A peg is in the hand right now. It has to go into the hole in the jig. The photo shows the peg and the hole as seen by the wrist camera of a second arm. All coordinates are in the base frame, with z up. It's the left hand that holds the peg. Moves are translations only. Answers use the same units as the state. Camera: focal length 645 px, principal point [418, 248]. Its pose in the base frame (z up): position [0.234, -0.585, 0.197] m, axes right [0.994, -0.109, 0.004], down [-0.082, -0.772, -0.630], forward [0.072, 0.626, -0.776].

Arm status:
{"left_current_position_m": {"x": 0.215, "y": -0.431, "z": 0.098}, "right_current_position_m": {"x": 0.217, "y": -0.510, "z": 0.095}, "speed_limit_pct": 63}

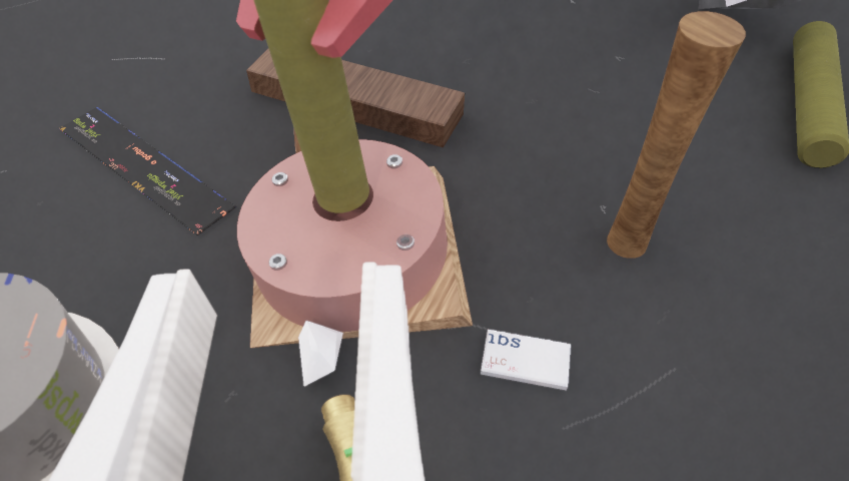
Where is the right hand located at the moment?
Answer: {"x": 0.217, "y": -0.510, "z": 0.095}
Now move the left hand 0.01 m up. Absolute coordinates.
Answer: {"x": 0.215, "y": -0.431, "z": 0.108}
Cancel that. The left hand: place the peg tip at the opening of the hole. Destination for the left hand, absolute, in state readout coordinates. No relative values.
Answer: {"x": 0.214, "y": -0.428, "z": 0.094}
